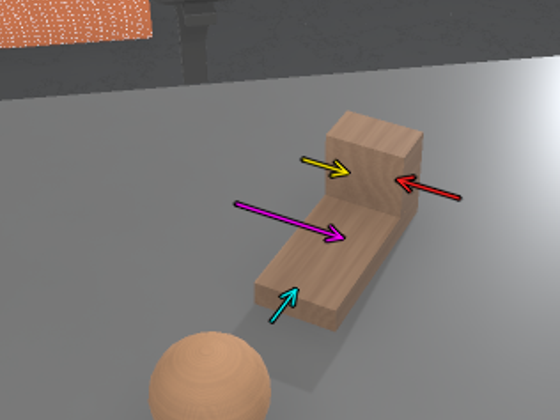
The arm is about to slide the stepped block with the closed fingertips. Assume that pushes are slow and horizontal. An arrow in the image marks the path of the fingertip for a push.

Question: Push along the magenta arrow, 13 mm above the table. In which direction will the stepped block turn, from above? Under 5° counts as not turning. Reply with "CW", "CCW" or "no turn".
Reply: CCW
